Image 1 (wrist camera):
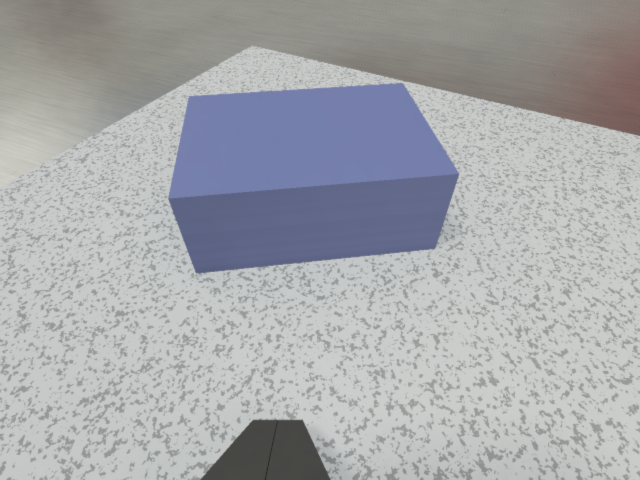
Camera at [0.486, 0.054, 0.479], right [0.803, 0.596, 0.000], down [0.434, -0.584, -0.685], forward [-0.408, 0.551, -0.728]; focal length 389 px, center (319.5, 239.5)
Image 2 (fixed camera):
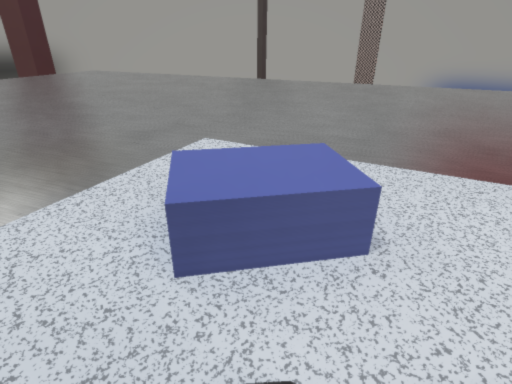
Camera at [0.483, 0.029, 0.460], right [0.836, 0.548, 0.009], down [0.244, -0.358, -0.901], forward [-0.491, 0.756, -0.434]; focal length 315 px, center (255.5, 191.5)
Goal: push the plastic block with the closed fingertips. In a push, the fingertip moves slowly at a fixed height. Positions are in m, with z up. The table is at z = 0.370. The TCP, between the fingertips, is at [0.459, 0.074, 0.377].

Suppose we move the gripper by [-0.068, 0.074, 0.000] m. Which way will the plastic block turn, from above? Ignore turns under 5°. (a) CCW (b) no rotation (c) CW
c
